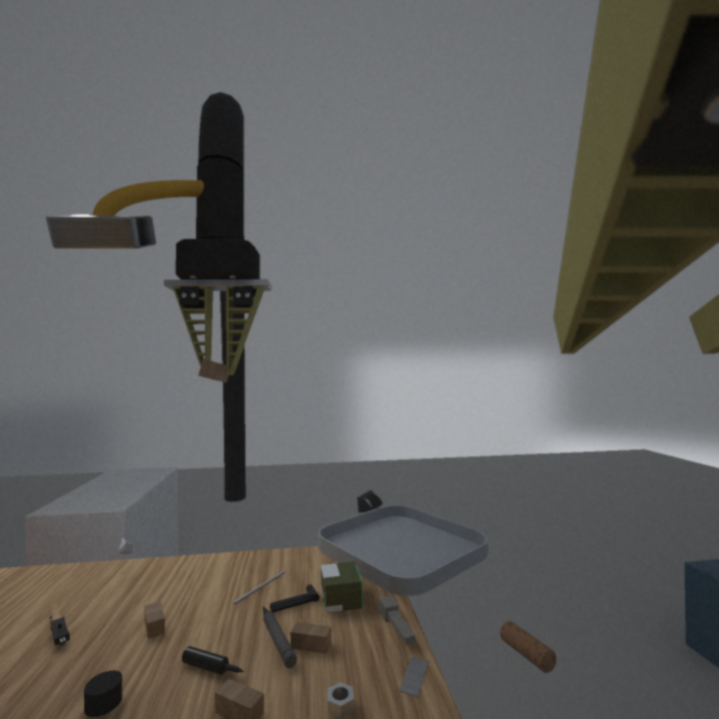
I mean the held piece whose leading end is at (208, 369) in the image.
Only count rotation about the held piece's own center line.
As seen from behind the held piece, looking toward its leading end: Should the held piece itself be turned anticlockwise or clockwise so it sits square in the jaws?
Clockwise
